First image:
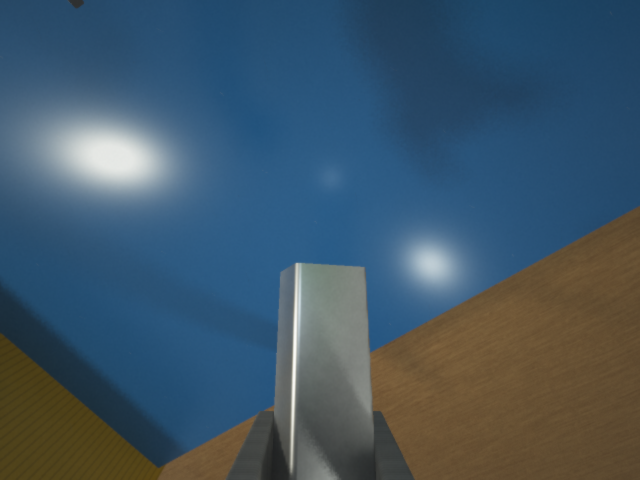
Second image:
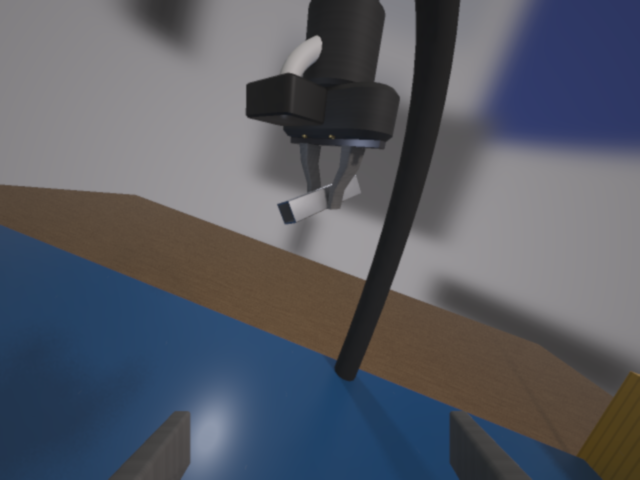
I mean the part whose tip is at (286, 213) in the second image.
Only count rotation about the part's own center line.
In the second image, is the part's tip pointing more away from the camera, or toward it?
Toward
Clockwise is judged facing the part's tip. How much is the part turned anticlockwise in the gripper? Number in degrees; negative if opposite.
21
